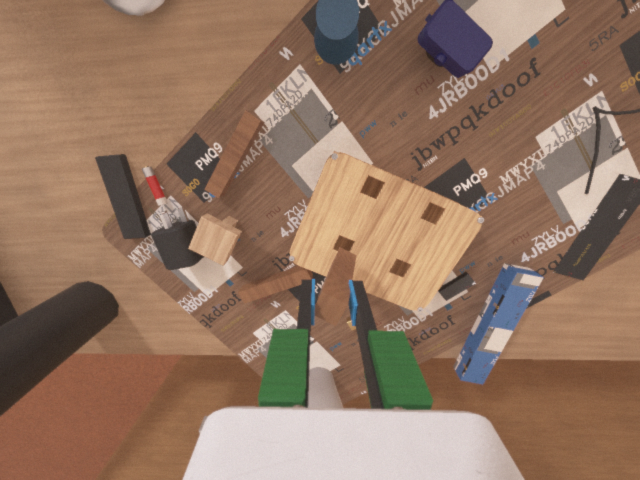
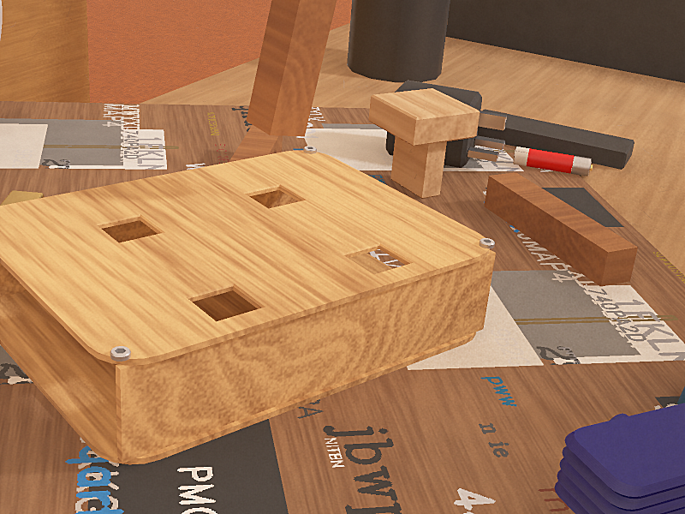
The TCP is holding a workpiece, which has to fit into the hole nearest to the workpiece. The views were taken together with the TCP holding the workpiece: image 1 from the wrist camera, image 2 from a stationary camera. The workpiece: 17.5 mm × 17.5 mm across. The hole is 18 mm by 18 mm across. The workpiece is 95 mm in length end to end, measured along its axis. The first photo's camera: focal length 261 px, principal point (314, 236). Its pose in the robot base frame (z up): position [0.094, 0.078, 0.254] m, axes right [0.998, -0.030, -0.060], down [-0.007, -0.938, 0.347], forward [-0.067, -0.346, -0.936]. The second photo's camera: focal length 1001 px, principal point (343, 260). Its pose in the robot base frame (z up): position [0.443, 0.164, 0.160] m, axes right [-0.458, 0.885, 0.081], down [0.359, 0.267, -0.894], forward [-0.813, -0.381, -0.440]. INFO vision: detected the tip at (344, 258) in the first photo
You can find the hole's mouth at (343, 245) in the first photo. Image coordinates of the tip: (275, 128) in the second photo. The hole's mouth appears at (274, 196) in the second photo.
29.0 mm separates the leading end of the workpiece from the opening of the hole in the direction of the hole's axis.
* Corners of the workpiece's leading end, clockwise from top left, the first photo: (340, 247), (356, 255), (348, 270), (332, 262)
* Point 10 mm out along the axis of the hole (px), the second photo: (275, 173)
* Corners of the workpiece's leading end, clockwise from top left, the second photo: (246, 120), (280, 122), (304, 136), (269, 135)
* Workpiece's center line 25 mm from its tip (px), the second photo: (288, 68)
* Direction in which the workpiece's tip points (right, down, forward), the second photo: [-0.24, 0.90, 0.36]
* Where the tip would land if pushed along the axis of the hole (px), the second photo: (271, 194)
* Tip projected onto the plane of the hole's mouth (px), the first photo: (343, 247)
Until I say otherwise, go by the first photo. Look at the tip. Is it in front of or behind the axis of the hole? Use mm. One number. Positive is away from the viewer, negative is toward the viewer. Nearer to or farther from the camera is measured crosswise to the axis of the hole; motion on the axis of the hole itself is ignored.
2
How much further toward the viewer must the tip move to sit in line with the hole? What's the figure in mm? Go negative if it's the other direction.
2
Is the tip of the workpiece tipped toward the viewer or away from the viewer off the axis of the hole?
Away
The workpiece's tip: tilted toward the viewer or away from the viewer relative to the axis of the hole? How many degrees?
Away, 7°
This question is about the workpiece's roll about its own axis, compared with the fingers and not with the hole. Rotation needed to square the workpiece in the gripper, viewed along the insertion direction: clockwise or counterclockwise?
Counterclockwise
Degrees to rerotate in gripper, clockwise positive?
-23°
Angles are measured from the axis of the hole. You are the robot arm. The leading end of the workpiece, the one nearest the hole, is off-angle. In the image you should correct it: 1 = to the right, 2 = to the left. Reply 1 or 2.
2
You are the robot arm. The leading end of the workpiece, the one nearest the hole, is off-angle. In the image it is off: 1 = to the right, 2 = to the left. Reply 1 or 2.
1
